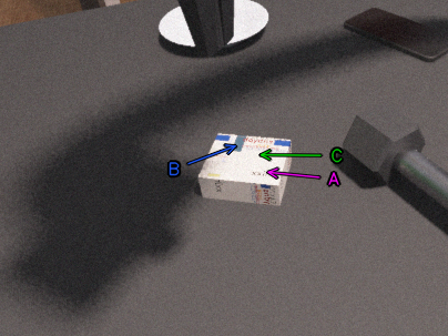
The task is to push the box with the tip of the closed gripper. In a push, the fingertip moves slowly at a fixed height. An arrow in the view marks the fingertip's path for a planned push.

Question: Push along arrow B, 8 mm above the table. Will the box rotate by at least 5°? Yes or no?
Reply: Yes
